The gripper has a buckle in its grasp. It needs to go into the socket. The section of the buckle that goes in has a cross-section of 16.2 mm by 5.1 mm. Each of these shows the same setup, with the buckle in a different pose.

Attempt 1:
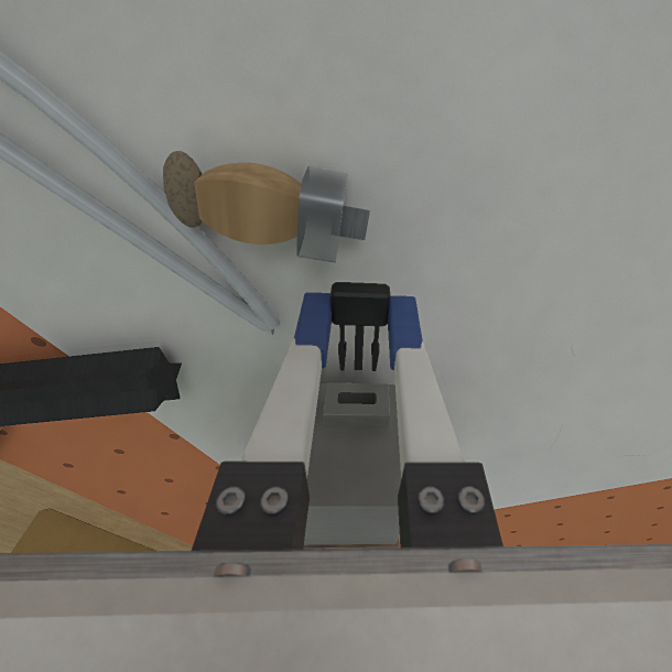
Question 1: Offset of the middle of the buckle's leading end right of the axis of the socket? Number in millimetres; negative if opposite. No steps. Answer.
0.0

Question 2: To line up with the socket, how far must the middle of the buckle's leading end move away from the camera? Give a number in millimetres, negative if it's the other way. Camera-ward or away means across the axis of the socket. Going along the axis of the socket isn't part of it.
0.0

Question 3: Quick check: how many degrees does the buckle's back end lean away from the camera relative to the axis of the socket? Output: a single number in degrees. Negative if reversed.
0

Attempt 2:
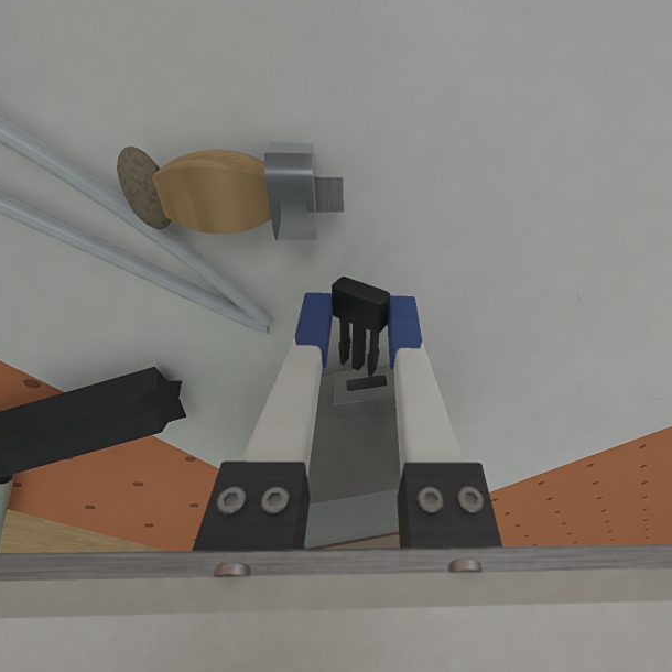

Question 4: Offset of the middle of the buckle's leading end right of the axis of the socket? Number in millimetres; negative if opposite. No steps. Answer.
-2.3

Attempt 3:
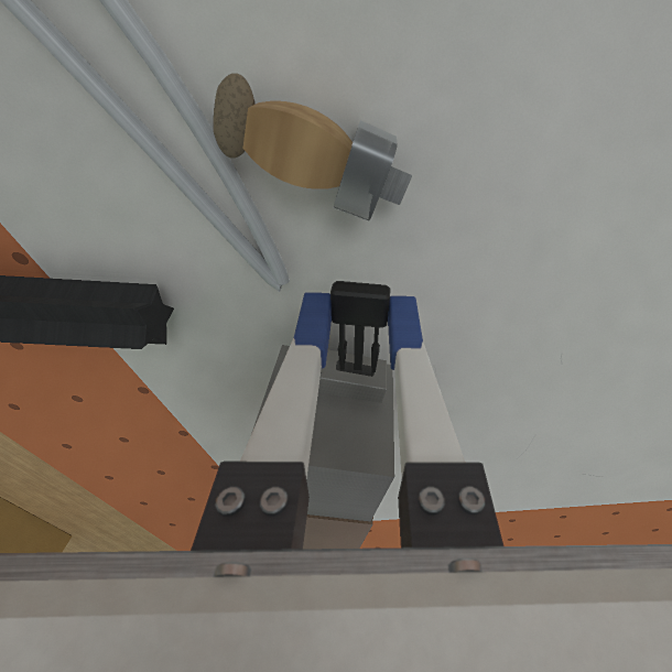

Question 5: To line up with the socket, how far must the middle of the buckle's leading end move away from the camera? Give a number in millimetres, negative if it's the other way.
8.0

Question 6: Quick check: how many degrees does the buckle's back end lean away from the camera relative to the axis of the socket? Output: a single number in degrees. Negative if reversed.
-3

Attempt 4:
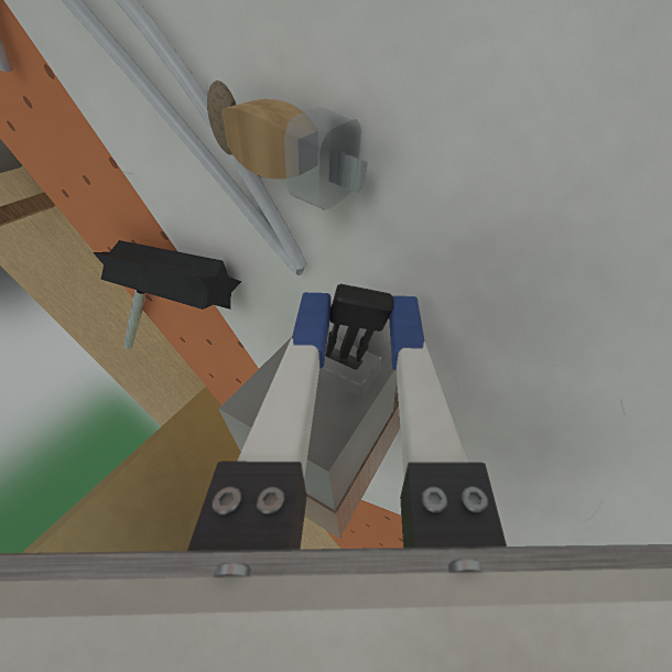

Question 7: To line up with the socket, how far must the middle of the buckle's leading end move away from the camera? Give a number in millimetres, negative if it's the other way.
4.8

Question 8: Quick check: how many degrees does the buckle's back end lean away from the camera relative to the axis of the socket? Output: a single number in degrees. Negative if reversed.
-11

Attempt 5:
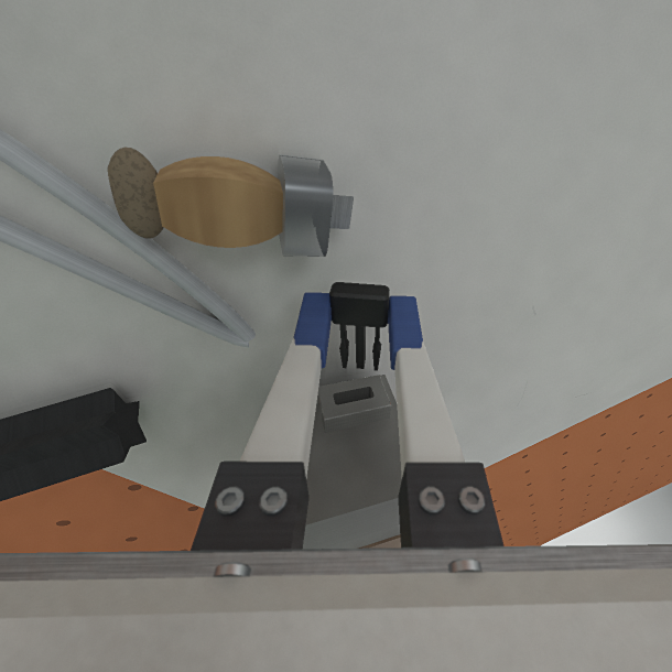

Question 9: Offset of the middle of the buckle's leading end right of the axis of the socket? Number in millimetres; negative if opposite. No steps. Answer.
2.7

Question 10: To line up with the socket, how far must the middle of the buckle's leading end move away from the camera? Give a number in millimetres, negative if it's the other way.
-3.6

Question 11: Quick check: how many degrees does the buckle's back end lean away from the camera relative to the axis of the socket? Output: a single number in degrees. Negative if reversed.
-2

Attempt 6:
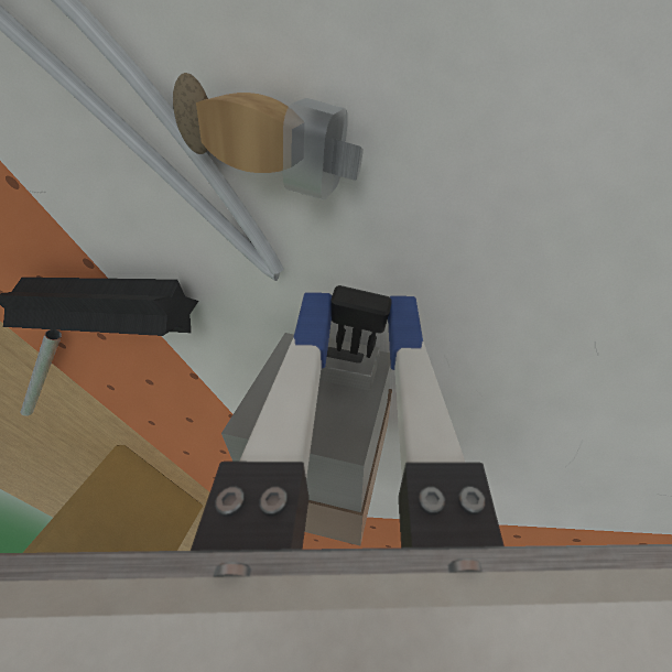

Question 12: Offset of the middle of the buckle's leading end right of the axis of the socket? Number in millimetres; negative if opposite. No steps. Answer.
4.7

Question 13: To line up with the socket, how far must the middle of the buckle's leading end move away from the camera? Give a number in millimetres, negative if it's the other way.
1.0

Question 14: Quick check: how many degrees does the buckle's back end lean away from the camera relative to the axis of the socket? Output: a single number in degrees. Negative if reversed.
-19

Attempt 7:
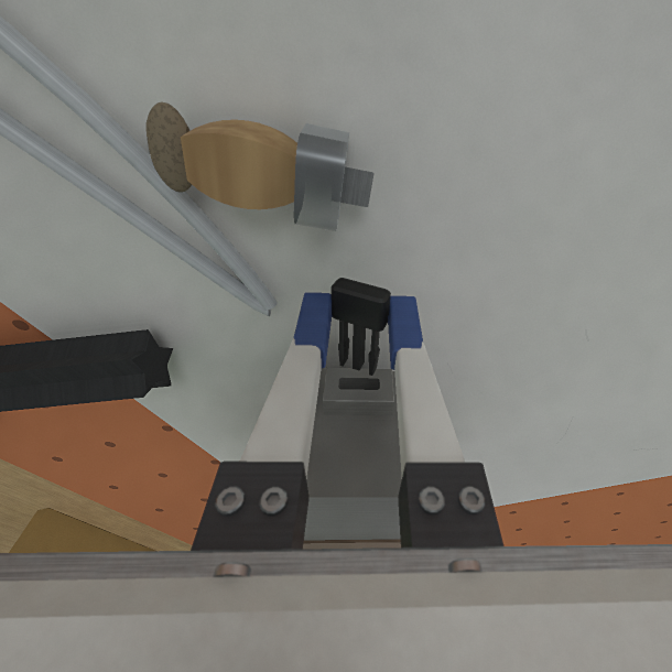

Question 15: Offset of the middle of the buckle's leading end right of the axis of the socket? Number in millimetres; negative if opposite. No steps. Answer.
-0.7

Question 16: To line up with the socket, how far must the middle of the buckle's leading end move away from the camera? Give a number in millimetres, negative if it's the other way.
-2.2

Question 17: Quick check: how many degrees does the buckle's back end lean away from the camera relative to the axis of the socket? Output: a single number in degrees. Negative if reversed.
0

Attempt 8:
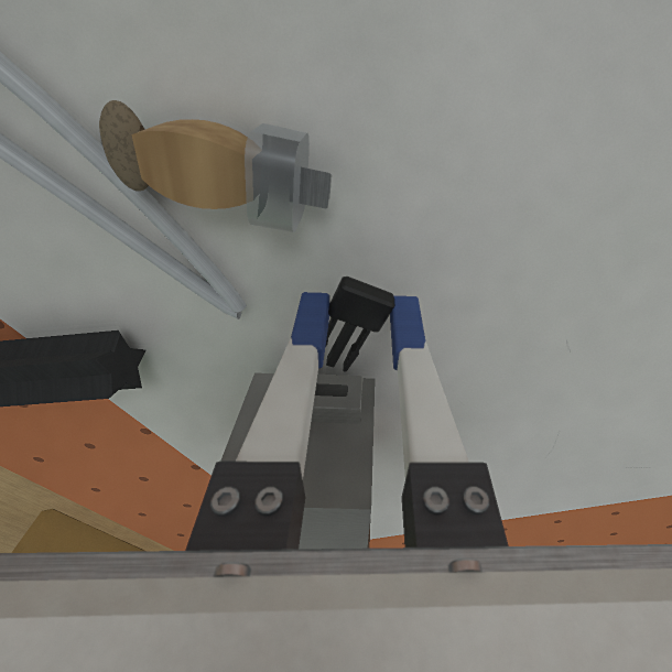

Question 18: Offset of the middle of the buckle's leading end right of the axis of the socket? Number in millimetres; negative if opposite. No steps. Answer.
1.8

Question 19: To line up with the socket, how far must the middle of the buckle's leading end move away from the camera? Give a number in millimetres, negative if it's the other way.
-5.1
